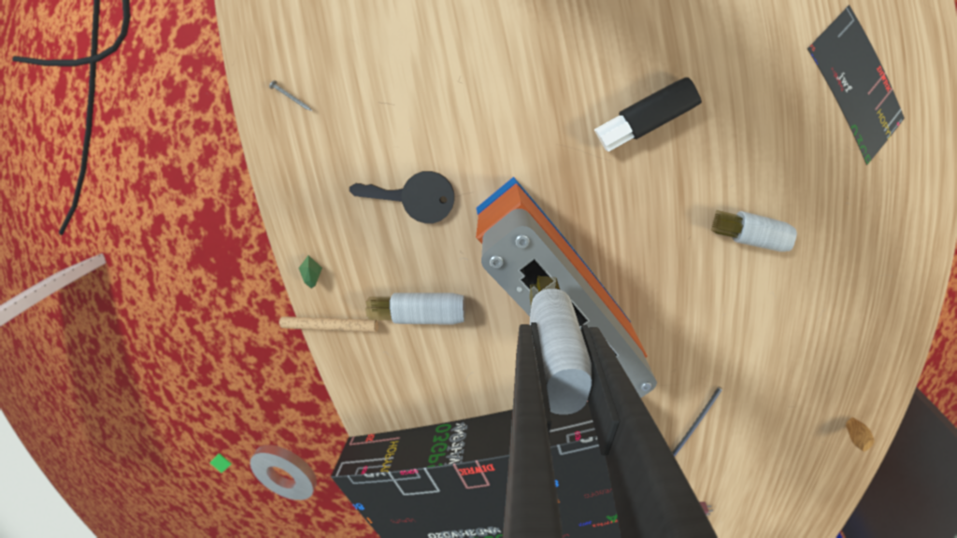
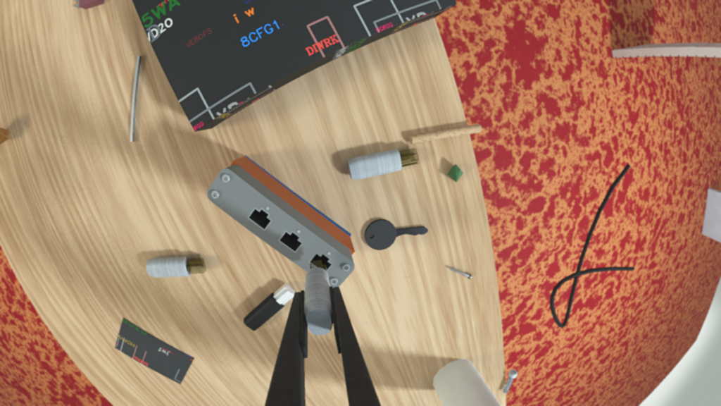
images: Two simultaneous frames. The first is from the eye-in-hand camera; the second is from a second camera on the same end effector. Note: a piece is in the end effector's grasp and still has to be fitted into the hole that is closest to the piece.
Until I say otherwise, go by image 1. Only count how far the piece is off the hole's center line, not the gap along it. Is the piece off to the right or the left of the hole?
It's off to the right.

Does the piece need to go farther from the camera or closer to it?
Closer to the camera, by 2 mm.

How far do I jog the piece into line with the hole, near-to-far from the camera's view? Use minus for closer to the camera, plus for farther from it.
-2 mm

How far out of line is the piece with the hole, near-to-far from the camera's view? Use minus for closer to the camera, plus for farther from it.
+2 mm

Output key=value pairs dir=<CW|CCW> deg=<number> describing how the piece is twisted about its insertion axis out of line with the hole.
dir=CW deg=44.0
